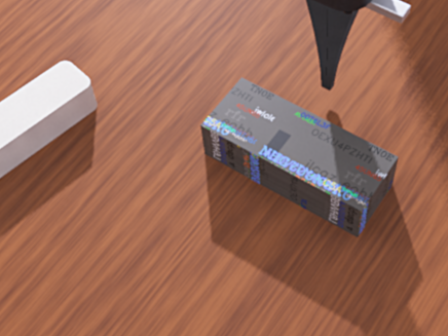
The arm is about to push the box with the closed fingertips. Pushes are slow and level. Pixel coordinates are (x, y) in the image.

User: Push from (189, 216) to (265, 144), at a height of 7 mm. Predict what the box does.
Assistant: It slides, and turns clockwise by about 20° (seen from above).
